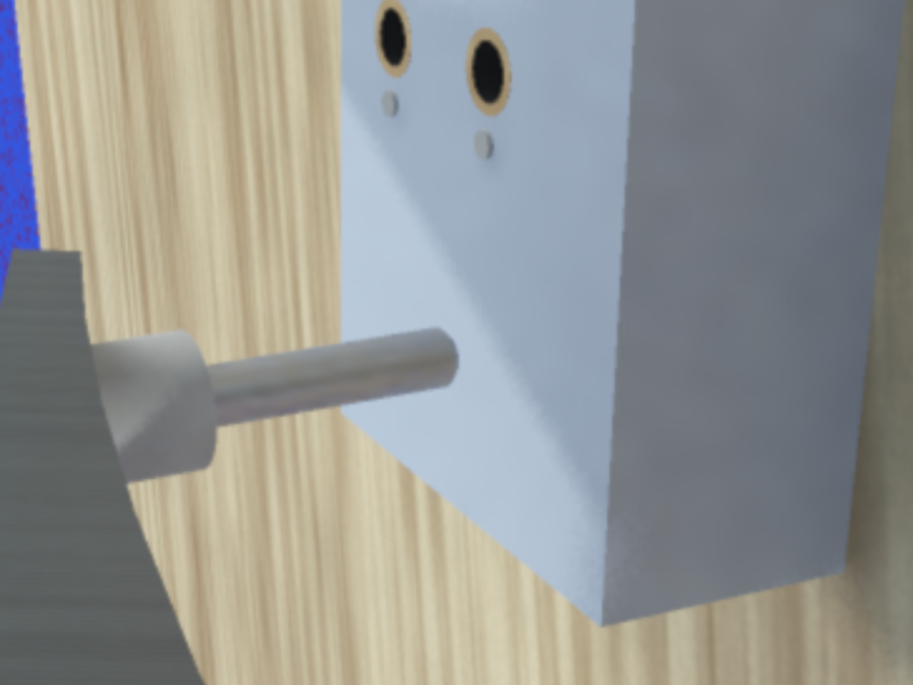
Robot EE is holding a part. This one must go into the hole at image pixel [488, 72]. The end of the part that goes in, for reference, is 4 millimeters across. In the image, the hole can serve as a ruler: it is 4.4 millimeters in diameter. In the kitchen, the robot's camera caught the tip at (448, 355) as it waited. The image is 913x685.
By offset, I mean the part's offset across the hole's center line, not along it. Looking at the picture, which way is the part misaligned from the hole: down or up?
Down
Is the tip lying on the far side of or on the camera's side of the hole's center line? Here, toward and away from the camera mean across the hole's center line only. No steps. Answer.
Camera's side
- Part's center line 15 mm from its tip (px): (235, 392)
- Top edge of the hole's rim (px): (483, 39)
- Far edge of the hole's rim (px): (472, 76)
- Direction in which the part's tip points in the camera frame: [0.95, -0.15, 0.28]
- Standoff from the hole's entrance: 6.9 mm
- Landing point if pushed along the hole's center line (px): (541, 339)
